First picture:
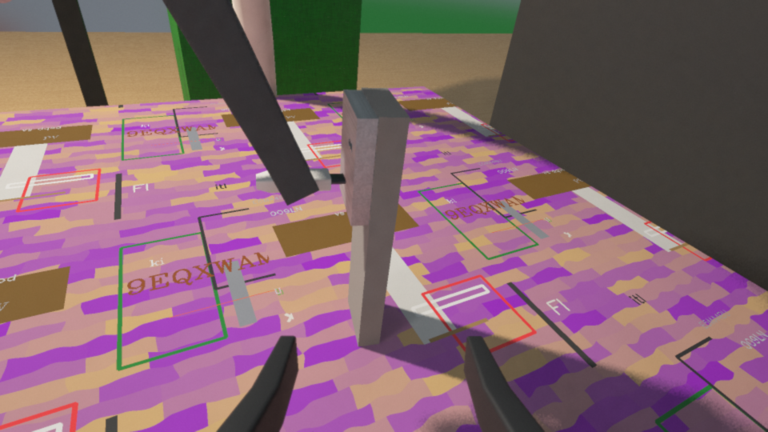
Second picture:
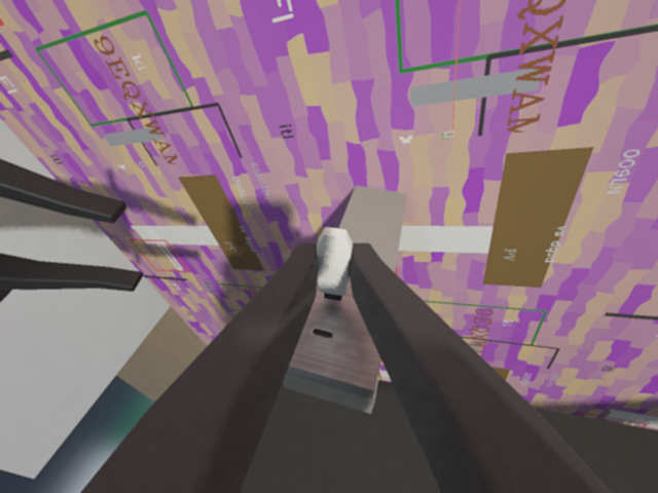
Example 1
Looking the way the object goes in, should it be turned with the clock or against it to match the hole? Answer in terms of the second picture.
With it
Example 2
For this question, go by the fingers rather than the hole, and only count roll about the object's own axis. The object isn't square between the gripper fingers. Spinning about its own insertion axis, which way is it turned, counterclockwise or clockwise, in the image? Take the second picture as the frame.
clockwise
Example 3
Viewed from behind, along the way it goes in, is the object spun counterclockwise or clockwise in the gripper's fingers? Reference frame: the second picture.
clockwise
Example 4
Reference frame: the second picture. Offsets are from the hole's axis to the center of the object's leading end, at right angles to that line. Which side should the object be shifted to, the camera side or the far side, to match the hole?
The camera side, 16.3 mm.
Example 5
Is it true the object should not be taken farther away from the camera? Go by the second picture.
Yes
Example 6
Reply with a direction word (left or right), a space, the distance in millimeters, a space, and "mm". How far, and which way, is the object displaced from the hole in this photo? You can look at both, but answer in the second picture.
right 4.2 mm
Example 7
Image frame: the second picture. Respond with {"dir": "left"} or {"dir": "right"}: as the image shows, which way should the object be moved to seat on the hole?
{"dir": "left"}
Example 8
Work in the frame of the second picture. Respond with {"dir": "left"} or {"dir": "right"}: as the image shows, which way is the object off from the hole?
{"dir": "right"}
